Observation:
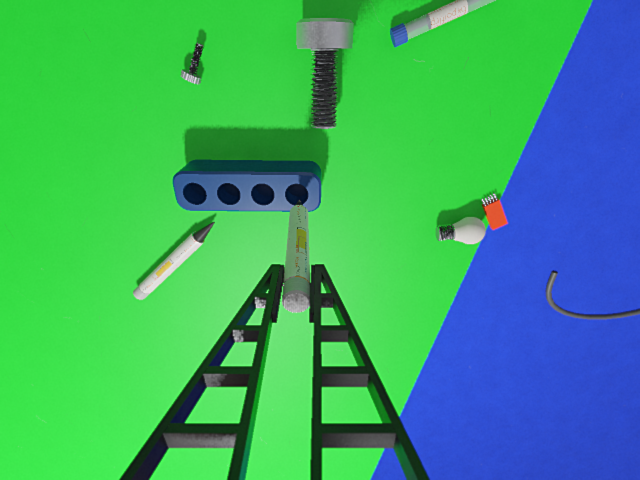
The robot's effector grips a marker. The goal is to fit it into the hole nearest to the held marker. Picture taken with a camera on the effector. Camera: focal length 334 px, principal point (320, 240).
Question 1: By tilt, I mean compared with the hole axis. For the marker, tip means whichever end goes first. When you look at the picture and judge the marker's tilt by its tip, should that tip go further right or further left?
The tip should go further right.

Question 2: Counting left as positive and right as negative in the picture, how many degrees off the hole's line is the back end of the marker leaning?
-2°

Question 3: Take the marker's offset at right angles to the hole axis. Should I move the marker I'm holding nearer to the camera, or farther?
I should move it nearer.

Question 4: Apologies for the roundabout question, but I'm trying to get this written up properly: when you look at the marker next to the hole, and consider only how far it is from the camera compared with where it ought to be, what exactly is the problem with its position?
It's too far from the camera
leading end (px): (299, 200)
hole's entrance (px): (296, 194)
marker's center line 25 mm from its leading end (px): (298, 214)
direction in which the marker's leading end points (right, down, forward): [-0.04, -0.49, 0.87]
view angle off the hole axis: 22°
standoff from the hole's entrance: 2.7 mm
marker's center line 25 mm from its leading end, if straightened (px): (297, 214)
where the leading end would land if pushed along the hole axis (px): (299, 199)
